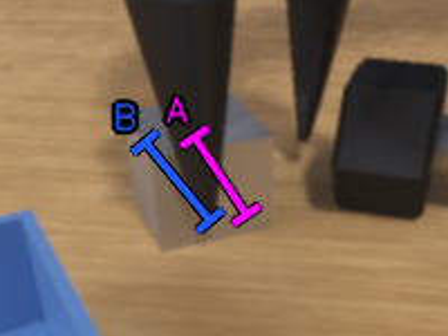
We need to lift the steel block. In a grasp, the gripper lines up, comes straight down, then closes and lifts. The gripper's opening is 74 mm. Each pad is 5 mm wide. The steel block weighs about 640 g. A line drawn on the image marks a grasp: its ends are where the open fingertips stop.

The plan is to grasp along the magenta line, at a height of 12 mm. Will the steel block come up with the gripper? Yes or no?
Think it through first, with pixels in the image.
Open fingertips: (194, 137) and (246, 214)
Way in: clear.
The fingers overlap it by 28 mm from their tips.
Width at the pads: 45 mm
Once gripped, the pads press on it about 5° from head-on.
Weight: about 640 g
Center of mass: (198, 169), 11 mm horizontally from the middle of where it's gripped
The pads can hold that.
Answer: Yes
